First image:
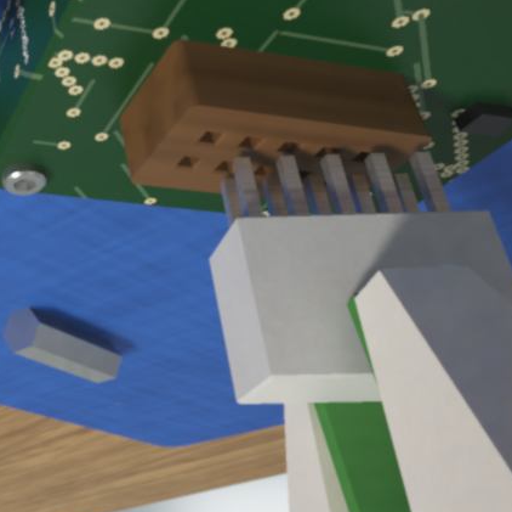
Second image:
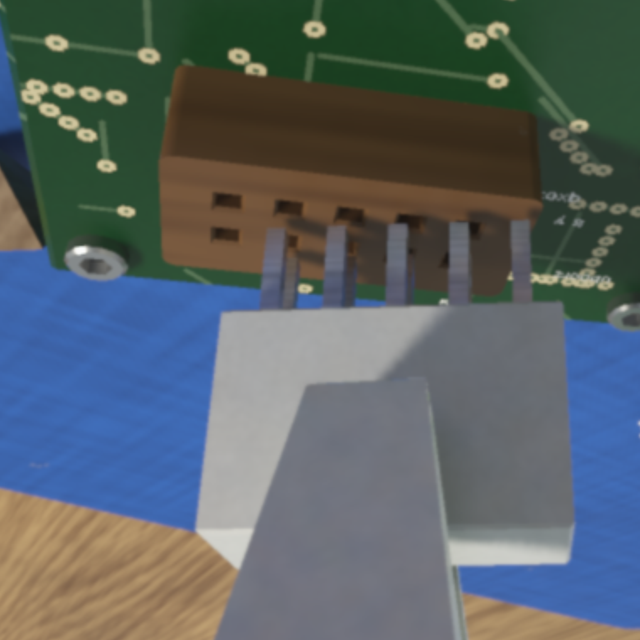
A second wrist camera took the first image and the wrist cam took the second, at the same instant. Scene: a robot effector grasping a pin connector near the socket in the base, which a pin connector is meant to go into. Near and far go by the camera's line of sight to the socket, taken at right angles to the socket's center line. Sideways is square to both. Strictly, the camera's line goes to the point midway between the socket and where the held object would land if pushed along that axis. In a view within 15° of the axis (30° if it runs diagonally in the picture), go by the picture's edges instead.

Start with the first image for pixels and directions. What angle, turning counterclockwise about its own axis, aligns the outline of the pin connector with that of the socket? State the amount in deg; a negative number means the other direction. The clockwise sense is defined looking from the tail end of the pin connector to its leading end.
-15.8

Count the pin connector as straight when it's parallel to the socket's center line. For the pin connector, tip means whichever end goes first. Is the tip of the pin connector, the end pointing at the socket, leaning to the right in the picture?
Yes

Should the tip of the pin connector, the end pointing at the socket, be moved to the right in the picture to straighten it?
No

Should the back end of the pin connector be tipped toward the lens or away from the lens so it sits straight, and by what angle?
Toward the lens, 2.8°

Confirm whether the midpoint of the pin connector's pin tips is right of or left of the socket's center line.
Right

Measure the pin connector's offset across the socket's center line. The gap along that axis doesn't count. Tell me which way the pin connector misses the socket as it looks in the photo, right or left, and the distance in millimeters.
Right, 4.3 millimeters
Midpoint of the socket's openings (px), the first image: (276,161)
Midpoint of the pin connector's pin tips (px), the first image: (320,168)
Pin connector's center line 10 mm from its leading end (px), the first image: (342,246)
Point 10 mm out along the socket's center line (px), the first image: (299,234)
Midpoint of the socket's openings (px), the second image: (347,233)
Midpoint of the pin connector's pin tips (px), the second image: (401,244)
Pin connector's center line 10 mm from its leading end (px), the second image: (398,350)
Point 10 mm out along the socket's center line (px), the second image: (341,334)
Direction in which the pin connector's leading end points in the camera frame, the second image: [-0.01, -0.88, 0.48]
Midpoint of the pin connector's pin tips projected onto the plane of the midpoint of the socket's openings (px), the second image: (402,230)
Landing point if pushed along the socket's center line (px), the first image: (317,158)

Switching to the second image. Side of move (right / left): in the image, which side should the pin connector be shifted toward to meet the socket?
Left

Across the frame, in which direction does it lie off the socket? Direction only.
right
